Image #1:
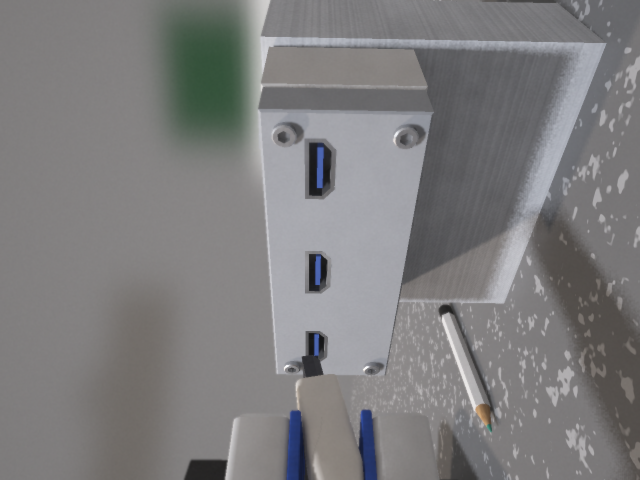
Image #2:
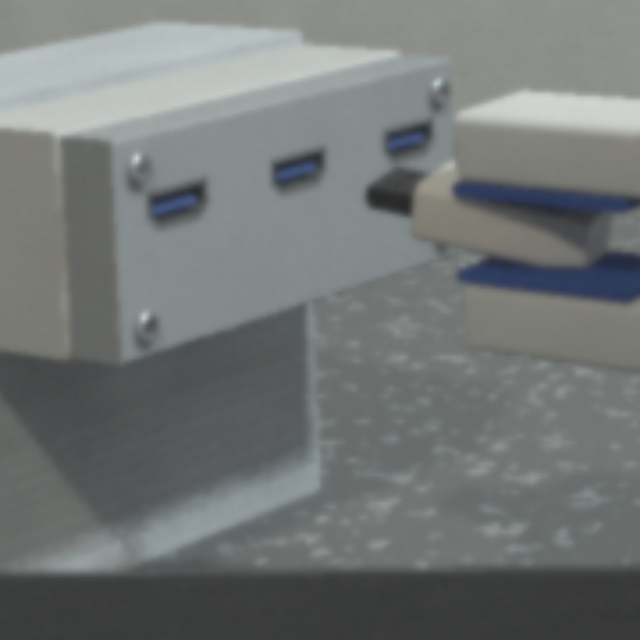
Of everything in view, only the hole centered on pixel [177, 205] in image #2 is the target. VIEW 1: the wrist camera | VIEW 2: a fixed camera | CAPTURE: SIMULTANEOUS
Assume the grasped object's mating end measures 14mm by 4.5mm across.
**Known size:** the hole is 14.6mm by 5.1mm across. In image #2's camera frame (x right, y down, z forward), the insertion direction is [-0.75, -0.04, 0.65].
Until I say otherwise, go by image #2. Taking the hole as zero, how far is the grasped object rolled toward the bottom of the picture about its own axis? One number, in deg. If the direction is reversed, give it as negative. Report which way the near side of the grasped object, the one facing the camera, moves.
+2.3
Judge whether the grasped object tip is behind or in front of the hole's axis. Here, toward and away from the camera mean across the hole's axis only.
behind
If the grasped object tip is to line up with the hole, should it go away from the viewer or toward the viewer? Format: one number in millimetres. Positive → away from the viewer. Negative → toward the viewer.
-21.6
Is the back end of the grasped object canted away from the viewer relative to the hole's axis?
yes
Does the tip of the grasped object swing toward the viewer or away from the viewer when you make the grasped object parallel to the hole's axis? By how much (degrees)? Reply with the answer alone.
away, 16.4°
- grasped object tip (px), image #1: (311, 375)
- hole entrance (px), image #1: (316, 347)
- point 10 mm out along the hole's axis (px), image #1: (316, 373)
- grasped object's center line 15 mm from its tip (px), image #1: (322, 421)
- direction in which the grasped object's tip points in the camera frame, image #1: [-0.17, -0.44, 0.88]
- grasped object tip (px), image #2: (379, 188)
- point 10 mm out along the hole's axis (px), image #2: (224, 210)
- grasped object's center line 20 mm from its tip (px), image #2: (492, 213)
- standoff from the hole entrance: 25.5 mm
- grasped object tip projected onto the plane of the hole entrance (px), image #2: (259, 175)
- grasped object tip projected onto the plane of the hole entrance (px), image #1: (313, 300)
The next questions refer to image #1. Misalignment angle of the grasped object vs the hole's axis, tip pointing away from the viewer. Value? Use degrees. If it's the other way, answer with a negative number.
+14.6
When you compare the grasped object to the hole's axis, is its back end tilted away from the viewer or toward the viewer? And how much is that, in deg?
toward, 14.6°
